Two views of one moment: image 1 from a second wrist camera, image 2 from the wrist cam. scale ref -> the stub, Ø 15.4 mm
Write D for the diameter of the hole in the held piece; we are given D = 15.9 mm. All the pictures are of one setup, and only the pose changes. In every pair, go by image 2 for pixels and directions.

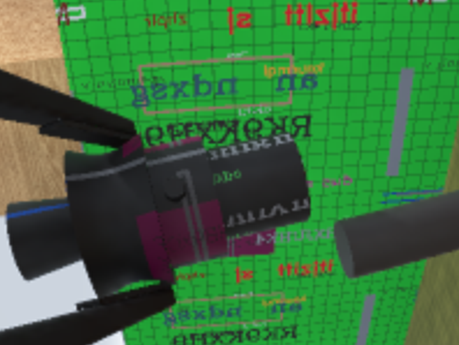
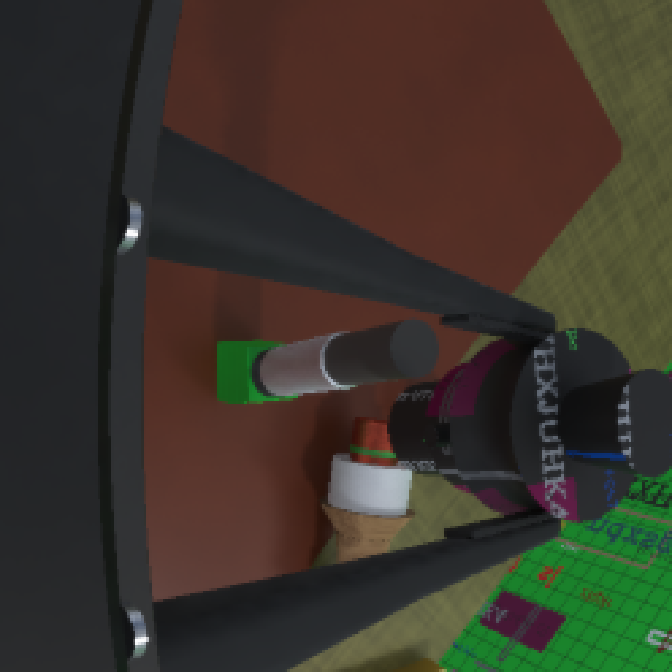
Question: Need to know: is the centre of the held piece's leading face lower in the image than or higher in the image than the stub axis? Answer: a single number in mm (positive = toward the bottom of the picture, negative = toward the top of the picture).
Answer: 20.6
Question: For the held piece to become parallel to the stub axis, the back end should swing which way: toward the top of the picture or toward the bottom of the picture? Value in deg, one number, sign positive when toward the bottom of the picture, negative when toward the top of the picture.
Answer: 0
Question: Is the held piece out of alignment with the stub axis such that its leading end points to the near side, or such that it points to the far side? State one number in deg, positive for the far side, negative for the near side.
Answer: 0
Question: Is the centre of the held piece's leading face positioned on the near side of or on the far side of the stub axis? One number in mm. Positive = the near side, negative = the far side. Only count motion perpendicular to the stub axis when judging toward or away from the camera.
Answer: 4.0
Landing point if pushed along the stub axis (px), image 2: x=409, y=429
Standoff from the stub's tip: 7.2 mm

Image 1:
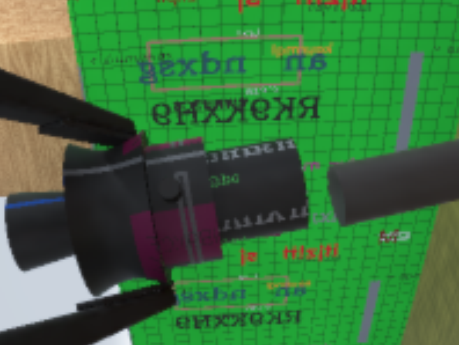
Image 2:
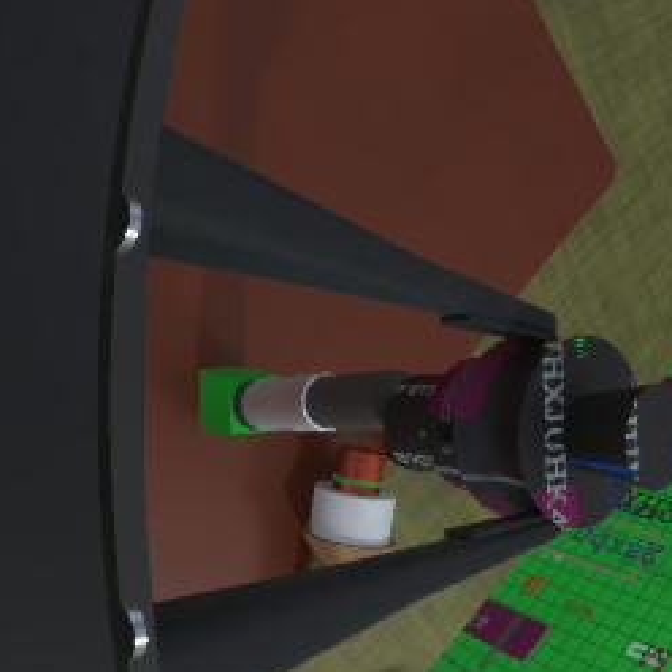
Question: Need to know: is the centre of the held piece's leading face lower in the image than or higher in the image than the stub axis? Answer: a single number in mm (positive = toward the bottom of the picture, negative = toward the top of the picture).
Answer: 5.3
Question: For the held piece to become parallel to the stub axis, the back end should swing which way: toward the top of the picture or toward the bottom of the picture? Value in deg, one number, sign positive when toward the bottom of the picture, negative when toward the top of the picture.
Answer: -2
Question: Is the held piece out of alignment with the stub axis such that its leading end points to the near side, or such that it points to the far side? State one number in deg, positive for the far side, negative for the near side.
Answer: -2
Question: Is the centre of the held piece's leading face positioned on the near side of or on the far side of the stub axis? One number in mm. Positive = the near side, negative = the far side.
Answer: -1.6
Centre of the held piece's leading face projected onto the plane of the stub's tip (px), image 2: x=402, y=420
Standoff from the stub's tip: 8.0 mm
